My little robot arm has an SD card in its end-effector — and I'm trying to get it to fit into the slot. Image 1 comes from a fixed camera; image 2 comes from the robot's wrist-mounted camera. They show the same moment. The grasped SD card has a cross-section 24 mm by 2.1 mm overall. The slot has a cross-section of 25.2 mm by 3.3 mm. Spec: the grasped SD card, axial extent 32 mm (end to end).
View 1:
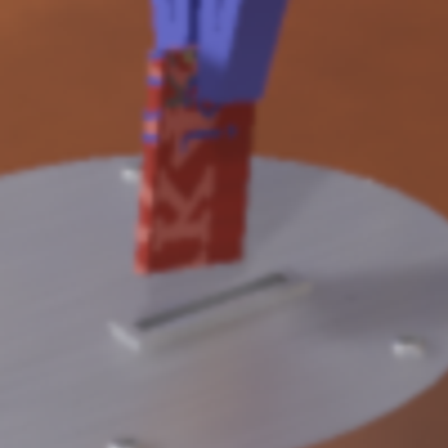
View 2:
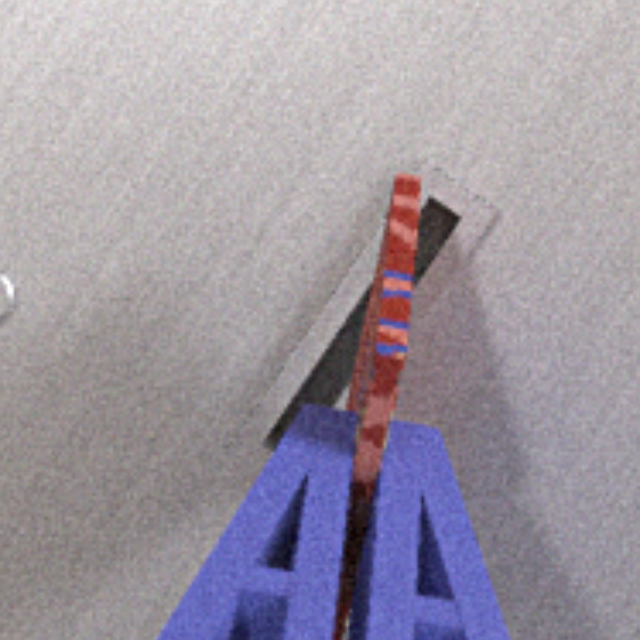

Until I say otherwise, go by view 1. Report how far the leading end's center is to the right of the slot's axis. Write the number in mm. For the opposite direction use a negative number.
-2.8
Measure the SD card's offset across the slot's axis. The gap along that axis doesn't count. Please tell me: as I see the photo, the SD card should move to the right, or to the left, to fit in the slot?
To the right
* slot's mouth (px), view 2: [362, 330]
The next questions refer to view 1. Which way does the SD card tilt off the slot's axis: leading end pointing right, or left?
left
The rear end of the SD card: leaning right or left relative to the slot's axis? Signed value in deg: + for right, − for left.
9
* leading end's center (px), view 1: [189, 267]
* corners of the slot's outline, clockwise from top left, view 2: [430, 195], [462, 217], [293, 466], [261, 444]
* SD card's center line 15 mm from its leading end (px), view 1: [197, 164]
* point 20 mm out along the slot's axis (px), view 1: [201, 176]
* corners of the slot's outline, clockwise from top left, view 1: [130, 323], [278, 272], [290, 279], [142, 331]
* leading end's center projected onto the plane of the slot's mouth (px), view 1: [192, 308]
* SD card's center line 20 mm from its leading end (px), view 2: [367, 423]
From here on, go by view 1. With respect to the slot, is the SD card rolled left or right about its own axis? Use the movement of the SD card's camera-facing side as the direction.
right
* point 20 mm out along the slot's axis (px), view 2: [349, 359]
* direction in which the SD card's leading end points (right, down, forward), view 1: [-0.08, 0.99, 0.09]
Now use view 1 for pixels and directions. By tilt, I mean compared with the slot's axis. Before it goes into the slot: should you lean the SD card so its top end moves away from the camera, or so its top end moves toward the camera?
toward
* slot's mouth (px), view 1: [211, 301]
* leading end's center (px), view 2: [380, 306]
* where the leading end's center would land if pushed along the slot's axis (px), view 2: [383, 298]
